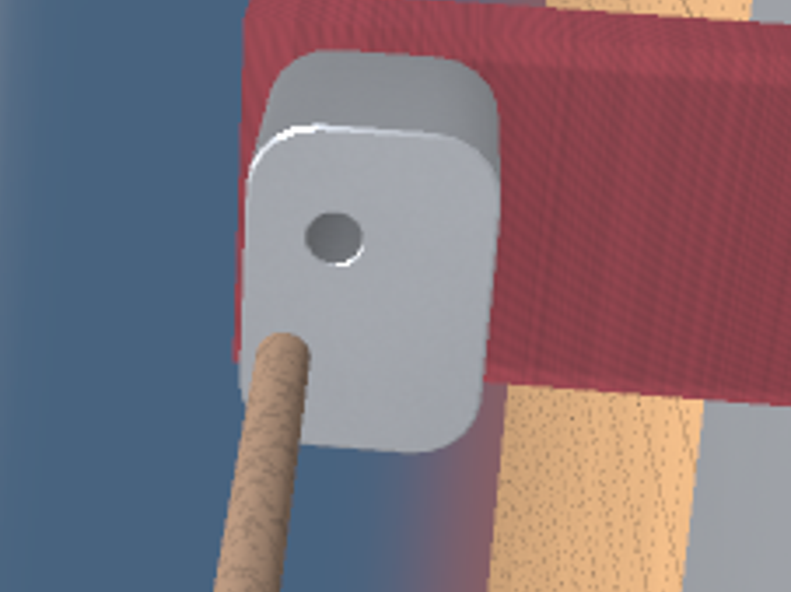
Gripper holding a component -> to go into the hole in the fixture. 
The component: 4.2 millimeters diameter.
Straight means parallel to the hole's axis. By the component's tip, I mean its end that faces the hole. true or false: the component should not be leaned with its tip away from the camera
false

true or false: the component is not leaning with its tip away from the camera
true

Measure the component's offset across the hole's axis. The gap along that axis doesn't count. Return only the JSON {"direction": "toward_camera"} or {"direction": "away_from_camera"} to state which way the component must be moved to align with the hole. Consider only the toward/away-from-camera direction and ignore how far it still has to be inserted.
{"direction": "away_from_camera"}

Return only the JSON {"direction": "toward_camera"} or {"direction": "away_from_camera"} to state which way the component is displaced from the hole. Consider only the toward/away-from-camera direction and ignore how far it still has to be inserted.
{"direction": "toward_camera"}

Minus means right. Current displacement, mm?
2.6 mm

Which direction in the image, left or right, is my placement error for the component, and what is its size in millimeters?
Left, 2.6 mm

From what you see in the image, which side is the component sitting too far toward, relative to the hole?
The left
